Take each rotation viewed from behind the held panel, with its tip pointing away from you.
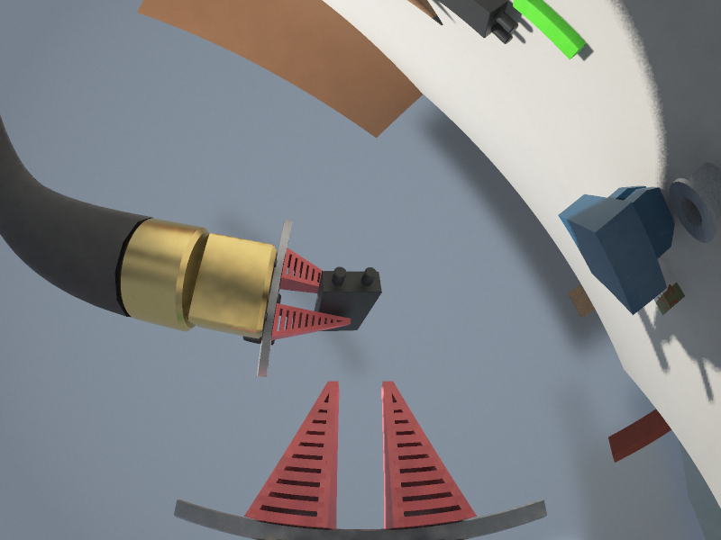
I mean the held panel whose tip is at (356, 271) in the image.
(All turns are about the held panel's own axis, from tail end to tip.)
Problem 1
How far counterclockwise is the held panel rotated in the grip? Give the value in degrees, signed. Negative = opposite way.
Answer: -9
